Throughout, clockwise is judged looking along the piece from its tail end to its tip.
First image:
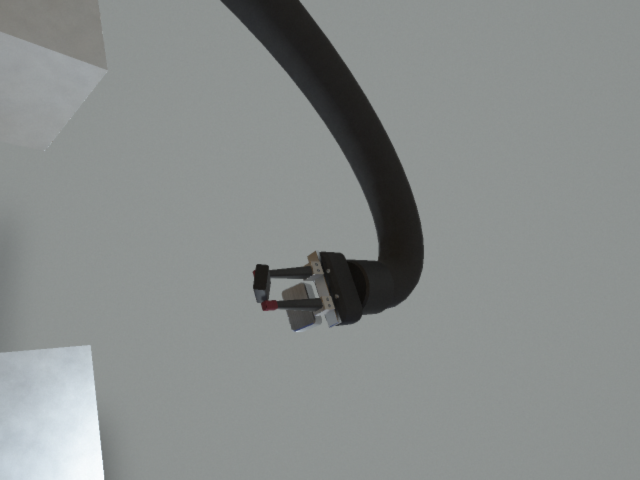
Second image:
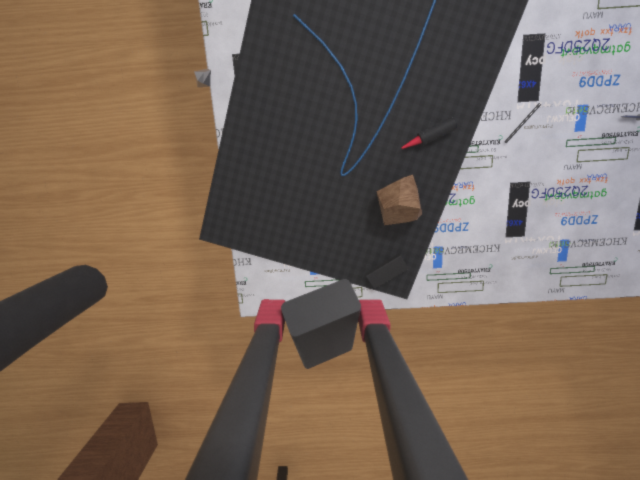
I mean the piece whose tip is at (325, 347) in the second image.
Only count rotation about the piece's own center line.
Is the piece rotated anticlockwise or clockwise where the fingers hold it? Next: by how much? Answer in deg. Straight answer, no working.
22 degrees anticlockwise
